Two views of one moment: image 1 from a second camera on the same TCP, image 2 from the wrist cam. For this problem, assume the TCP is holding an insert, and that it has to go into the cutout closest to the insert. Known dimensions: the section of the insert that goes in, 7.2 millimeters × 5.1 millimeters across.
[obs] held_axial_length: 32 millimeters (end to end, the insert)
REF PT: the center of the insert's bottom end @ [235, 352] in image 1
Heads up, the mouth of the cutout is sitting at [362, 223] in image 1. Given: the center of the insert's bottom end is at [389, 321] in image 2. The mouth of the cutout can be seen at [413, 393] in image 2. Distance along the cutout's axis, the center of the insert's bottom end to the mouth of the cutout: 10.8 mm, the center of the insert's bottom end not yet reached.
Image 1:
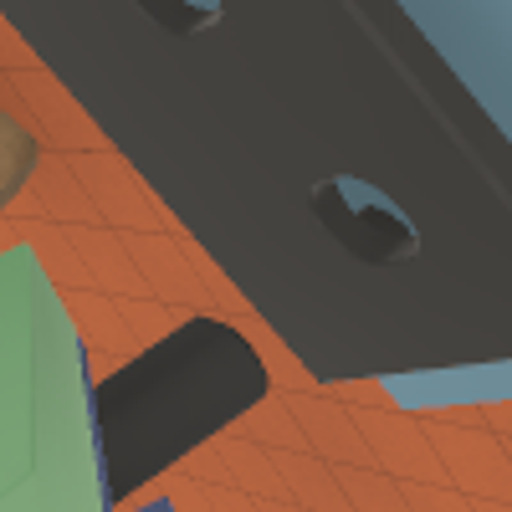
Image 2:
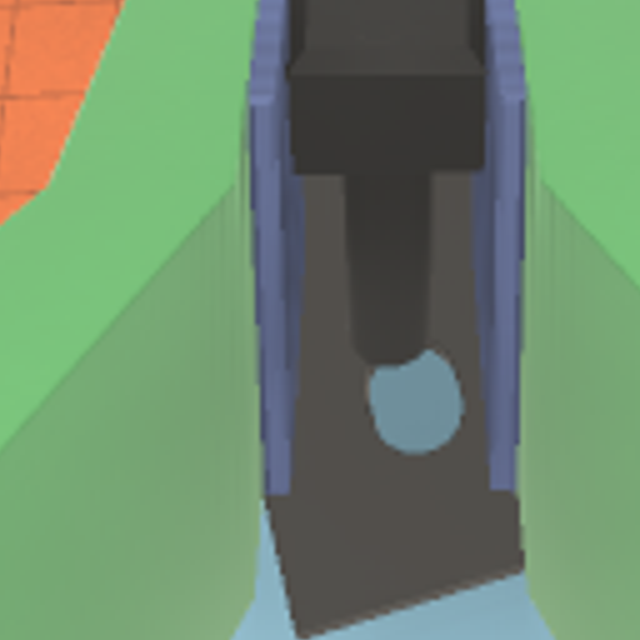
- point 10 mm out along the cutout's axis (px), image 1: [252, 341]
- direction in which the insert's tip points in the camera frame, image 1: [0.80, -0.56, 0.19]
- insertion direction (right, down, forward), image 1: [0.66, -0.69, 0.29]
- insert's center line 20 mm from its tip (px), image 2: [387, 129]
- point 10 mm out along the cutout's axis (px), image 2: [394, 339]
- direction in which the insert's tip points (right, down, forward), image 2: [-0.02, 0.66, 0.75]
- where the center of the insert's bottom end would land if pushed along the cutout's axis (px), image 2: [409, 379]
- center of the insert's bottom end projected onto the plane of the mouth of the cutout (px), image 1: [353, 224]

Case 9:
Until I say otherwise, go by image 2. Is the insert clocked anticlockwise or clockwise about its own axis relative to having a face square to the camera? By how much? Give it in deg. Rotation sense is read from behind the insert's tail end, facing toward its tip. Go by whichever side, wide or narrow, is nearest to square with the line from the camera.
0.0 deg

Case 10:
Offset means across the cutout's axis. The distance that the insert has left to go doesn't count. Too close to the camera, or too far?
Too far.

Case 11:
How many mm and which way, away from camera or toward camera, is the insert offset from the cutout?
1.0 mm away from the camera.

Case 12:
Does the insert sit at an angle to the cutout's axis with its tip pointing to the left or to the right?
left

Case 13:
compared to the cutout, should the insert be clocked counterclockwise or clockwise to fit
counterclockwise

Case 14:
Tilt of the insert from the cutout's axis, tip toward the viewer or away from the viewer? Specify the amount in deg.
toward, 7.6 deg

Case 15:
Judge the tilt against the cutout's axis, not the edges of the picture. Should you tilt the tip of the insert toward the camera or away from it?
away

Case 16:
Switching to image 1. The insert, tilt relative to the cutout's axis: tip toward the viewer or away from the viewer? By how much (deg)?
toward, 5.1 deg

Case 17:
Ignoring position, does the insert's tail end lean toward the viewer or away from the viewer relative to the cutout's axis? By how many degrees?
away, 5.1 deg
